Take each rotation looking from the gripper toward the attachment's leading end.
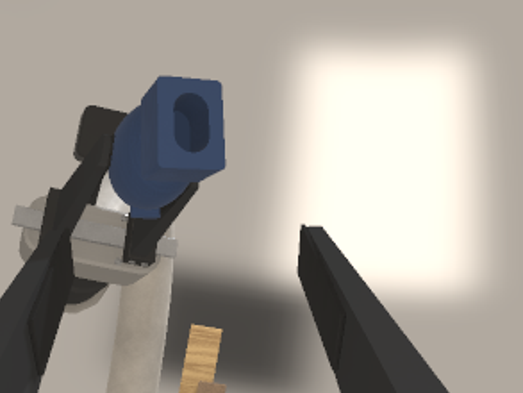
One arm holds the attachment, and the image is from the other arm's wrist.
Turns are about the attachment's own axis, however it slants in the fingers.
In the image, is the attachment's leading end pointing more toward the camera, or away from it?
Toward

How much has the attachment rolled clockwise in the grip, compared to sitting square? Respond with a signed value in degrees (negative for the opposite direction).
10
